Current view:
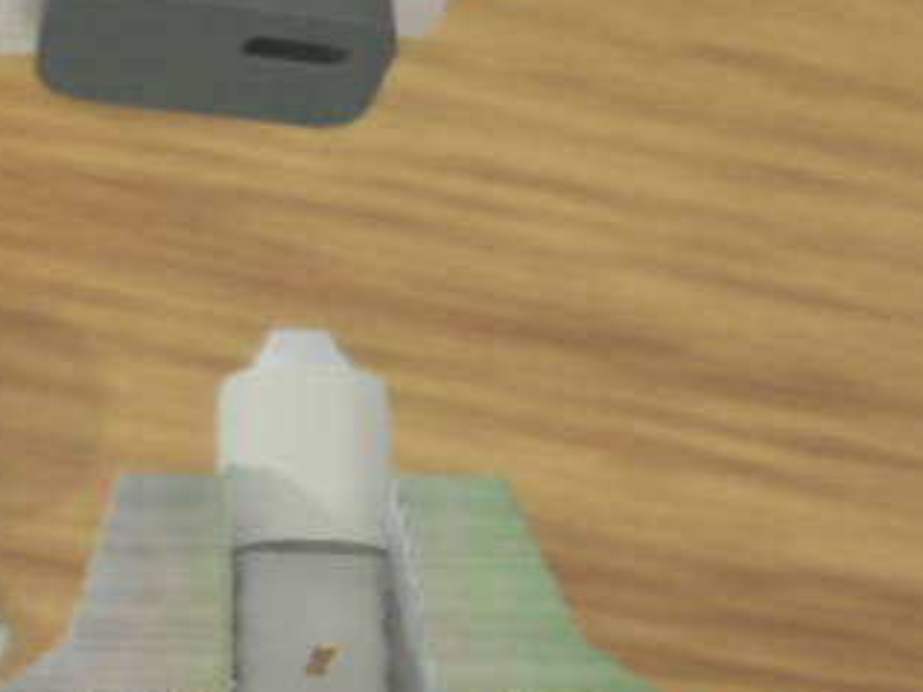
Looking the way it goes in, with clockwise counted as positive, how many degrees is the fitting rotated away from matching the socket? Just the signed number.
-8.2
